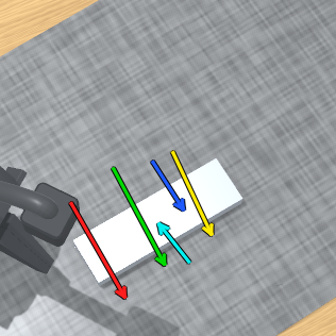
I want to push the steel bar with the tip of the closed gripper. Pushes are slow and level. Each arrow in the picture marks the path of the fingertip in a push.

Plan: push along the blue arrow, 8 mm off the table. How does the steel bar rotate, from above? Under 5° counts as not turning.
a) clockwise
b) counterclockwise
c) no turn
a
